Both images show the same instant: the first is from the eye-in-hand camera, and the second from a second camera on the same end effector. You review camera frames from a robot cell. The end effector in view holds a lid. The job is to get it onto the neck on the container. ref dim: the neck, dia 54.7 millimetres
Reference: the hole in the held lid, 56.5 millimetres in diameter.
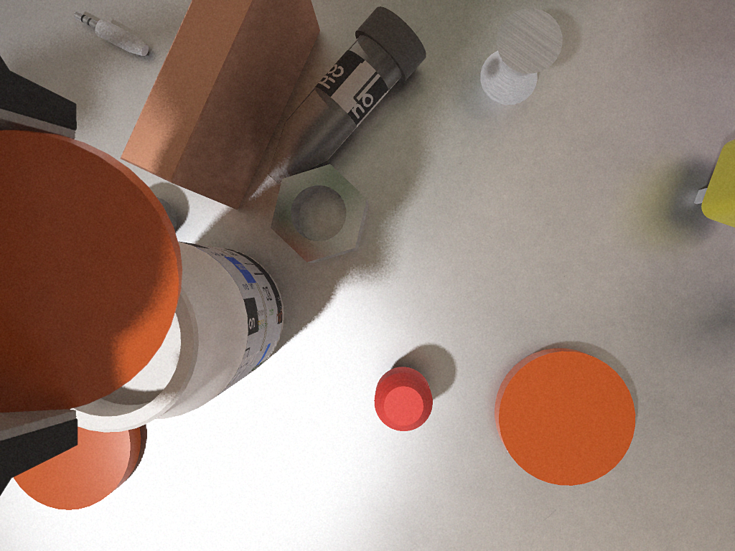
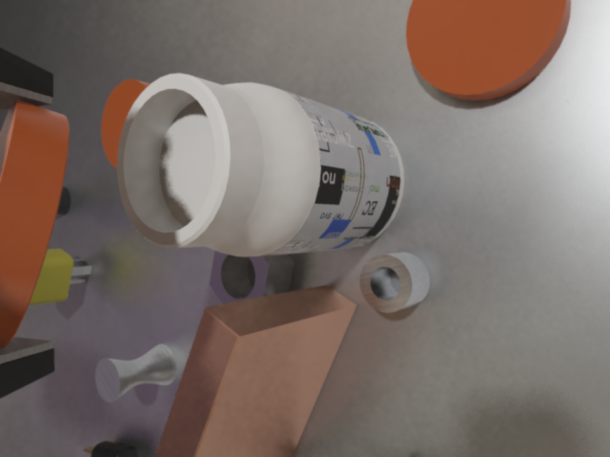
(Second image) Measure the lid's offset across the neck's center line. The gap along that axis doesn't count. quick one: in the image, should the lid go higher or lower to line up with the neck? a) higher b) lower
a

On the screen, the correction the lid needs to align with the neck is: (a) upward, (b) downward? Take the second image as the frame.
(a) upward

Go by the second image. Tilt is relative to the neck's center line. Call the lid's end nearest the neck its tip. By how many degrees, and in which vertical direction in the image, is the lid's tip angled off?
12° down

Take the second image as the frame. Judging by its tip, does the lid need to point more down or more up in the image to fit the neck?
up

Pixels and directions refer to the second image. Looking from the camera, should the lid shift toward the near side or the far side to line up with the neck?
Near side

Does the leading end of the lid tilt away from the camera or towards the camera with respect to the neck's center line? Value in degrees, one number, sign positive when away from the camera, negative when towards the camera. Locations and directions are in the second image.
-18

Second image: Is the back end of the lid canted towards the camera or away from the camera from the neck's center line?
away

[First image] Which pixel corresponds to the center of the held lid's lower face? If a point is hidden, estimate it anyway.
(41, 268)

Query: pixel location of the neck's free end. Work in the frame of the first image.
(105, 340)

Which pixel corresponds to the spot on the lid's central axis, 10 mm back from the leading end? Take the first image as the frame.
(27, 279)

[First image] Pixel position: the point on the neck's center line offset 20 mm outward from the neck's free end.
(66, 349)

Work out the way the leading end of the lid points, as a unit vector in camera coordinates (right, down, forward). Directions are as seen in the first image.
[-0.24, -0.24, 0.94]

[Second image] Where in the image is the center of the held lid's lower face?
(31, 228)

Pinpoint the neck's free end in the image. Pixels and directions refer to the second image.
(165, 161)

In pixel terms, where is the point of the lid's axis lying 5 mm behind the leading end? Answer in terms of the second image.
(9, 223)

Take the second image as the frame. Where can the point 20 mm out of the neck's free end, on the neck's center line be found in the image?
(106, 153)

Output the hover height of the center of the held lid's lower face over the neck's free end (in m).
0.0379

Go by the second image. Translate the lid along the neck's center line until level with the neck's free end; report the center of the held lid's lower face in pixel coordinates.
(155, 227)

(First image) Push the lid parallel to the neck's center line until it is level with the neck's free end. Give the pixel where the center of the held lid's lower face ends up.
(122, 270)

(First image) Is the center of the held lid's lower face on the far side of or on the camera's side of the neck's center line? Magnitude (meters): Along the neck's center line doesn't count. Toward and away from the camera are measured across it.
0.0074 m to the camera's side

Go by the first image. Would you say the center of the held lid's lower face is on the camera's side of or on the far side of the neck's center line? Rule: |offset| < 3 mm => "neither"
camera's side
